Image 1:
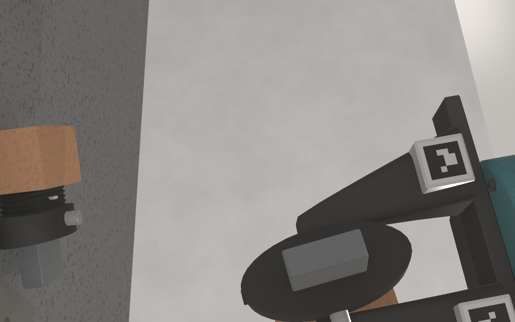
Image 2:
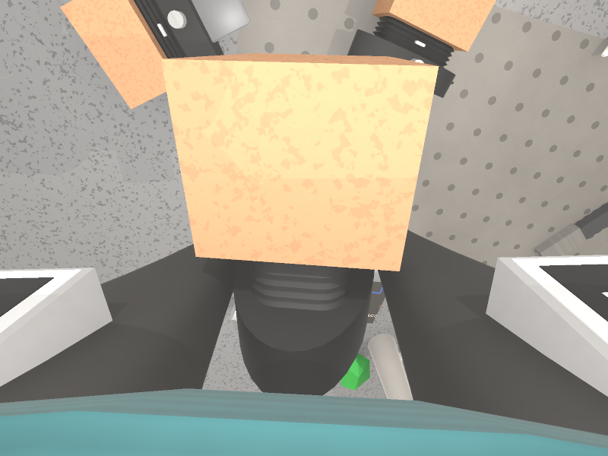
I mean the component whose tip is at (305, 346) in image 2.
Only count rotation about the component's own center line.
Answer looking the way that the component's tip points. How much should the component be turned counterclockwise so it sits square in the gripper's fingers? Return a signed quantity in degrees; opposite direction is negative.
4
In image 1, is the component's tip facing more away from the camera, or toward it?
toward
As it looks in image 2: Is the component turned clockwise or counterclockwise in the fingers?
clockwise
